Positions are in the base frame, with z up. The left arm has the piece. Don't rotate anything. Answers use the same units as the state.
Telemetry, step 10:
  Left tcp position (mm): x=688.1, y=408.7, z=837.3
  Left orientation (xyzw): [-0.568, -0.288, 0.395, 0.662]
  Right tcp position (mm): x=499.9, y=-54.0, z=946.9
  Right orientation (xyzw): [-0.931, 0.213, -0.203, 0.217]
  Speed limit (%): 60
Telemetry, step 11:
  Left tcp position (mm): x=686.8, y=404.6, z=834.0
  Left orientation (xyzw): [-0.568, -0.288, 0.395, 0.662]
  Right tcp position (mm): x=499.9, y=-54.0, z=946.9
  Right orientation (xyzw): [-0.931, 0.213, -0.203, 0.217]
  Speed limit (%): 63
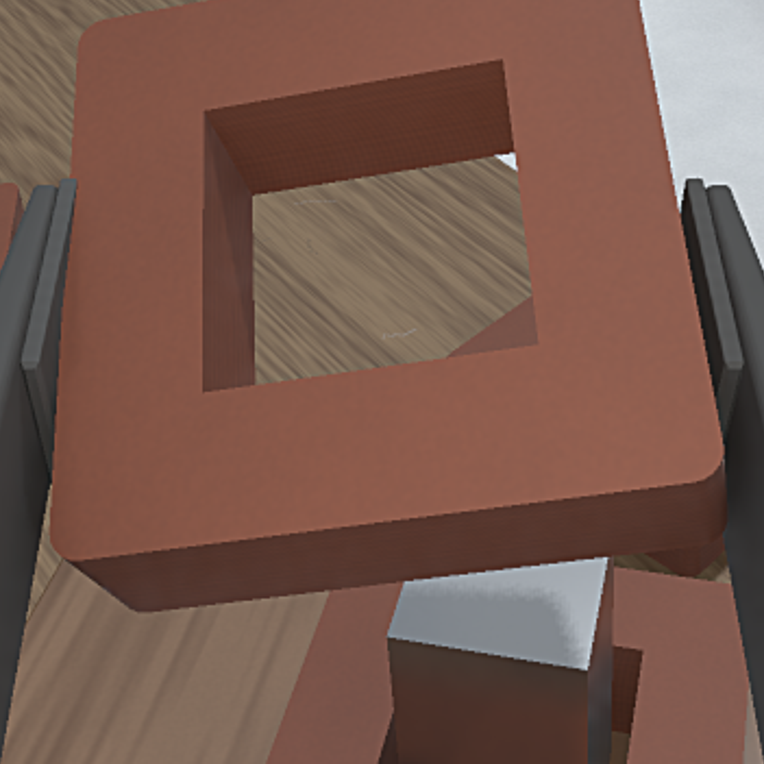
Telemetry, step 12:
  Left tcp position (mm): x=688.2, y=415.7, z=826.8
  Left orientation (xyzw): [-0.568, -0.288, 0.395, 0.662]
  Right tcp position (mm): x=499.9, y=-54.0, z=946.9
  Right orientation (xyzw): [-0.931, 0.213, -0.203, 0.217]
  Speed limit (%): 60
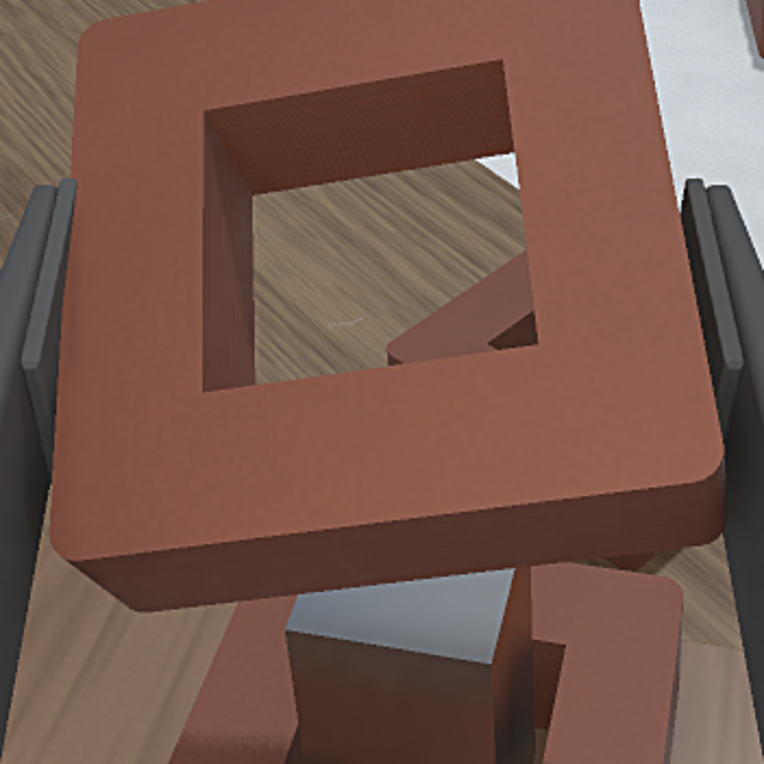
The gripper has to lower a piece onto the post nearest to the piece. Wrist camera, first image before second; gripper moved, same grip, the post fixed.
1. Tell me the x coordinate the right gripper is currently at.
499.9
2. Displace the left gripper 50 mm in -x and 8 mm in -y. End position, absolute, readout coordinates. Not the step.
x=638.2, y=407.7, z=826.8
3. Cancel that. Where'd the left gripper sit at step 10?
x=688.1, y=408.7, z=837.3
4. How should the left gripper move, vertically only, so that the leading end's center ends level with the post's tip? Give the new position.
x=688.2, y=415.7, z=792.2
